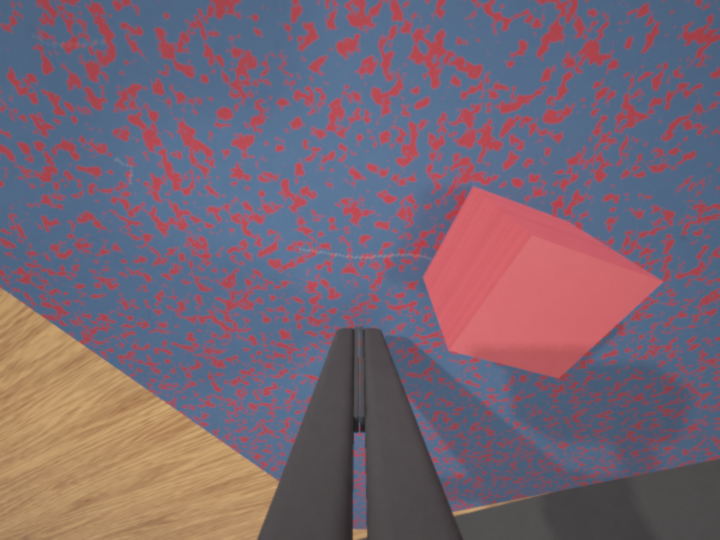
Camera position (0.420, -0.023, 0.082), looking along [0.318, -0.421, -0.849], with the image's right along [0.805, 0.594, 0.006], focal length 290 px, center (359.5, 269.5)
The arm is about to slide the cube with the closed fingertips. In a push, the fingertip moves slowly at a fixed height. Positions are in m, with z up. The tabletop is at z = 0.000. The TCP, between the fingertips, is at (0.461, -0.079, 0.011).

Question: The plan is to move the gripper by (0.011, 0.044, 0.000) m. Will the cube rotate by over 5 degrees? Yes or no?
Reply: Yes

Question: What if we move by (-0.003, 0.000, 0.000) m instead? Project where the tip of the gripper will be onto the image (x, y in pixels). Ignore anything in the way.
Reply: (350, 330)

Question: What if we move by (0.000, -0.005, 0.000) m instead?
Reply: (350, 342)
